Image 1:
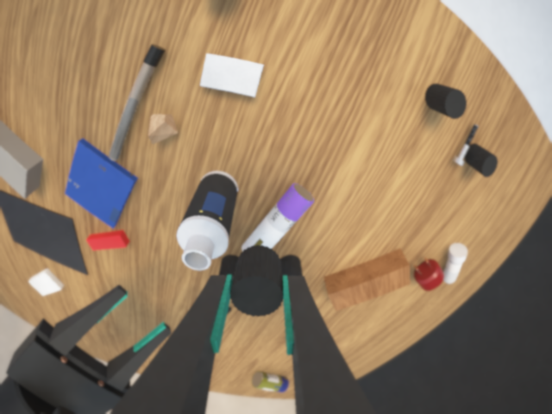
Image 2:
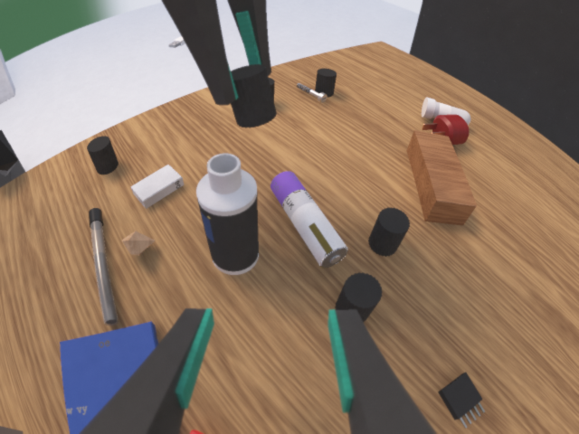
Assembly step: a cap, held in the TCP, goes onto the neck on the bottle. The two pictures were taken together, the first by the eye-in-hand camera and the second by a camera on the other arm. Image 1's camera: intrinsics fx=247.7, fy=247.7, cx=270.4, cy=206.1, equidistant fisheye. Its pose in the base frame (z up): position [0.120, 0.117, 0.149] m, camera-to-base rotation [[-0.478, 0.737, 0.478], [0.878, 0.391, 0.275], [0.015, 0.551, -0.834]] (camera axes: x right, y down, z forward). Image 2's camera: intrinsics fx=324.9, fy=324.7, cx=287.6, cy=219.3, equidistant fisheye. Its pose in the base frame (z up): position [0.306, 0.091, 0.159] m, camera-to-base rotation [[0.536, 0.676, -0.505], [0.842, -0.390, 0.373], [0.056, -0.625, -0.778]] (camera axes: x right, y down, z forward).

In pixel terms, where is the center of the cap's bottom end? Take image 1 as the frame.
(259, 264)
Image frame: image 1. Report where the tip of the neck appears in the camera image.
(196, 260)
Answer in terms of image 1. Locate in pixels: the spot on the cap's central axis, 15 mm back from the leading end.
(257, 284)
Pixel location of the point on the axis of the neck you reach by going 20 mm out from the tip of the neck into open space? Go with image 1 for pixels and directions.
(186, 294)
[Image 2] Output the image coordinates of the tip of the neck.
(223, 163)
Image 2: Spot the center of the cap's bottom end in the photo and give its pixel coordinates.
(256, 117)
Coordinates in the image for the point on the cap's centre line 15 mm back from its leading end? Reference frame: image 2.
(248, 88)
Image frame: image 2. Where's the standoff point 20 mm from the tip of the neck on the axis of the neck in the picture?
(219, 124)
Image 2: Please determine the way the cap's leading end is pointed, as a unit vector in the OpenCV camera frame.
[0.18, 0.70, 0.69]
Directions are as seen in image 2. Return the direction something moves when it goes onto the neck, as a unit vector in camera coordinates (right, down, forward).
[-0.06, 0.63, 0.78]
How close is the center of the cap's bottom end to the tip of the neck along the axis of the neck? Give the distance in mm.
4.7 mm
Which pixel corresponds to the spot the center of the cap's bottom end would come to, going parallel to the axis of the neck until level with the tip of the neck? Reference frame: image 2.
(256, 125)
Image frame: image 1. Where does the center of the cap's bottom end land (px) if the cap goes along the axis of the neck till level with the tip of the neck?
(259, 256)
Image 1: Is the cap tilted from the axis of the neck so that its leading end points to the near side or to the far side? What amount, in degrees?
15 degrees to the far side
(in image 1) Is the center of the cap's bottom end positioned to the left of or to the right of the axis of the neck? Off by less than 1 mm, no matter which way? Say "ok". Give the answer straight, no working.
Right
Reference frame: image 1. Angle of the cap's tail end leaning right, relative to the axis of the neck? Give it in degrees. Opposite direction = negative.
-4
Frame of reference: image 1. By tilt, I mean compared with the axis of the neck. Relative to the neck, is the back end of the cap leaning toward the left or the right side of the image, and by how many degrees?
Toward the left side, 4 degrees
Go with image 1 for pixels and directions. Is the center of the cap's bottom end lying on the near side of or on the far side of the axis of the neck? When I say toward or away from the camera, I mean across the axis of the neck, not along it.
Near side
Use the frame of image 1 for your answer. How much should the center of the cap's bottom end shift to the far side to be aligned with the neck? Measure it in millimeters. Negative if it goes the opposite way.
10.1
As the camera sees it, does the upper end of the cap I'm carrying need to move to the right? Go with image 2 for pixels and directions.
Yes
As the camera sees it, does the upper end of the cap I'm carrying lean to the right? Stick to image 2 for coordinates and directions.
No
